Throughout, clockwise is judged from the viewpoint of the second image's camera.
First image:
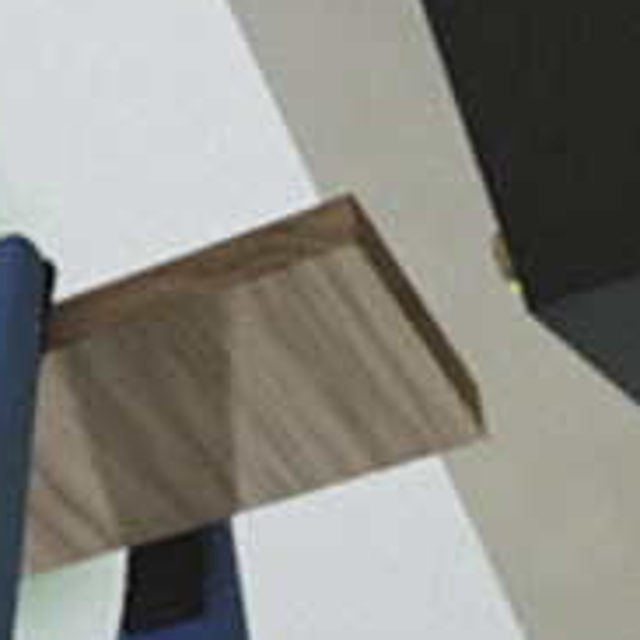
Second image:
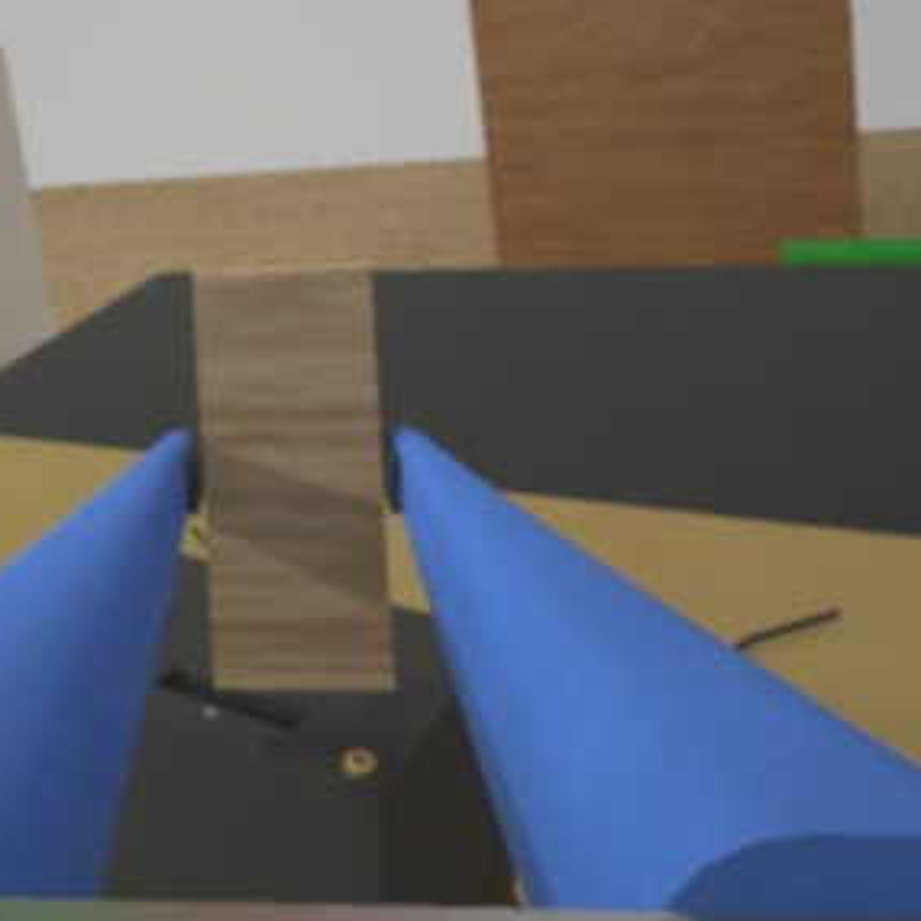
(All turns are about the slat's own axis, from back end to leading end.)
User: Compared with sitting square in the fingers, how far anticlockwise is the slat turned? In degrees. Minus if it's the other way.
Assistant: -2.6
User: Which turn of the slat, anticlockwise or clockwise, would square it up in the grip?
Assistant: anticlockwise
